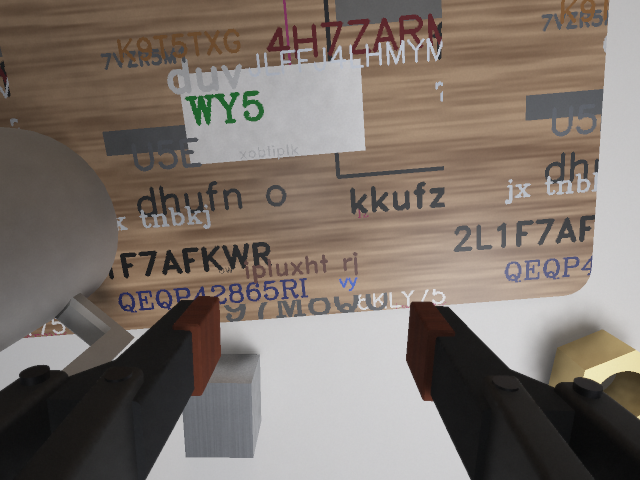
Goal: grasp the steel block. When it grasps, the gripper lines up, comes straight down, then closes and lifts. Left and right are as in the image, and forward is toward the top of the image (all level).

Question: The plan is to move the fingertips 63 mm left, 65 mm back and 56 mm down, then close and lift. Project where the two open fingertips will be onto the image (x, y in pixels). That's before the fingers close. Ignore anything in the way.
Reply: [122, 403] and [241, 406]

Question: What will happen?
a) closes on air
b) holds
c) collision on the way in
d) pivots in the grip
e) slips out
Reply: c

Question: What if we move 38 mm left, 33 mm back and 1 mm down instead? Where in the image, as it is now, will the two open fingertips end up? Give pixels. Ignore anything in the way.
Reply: [109, 423] and [284, 427]

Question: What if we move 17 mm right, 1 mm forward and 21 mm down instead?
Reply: [283, 298] and [442, 302]
